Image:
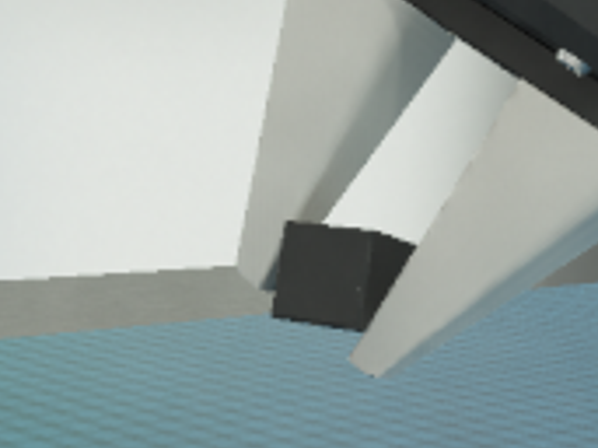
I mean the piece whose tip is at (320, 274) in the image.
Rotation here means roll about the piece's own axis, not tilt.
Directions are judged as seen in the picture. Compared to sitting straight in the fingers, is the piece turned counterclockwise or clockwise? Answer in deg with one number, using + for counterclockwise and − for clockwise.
28
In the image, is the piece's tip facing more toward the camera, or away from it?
toward
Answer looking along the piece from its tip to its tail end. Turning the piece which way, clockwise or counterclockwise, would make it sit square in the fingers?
clockwise
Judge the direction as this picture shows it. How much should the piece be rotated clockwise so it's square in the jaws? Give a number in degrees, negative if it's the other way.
28
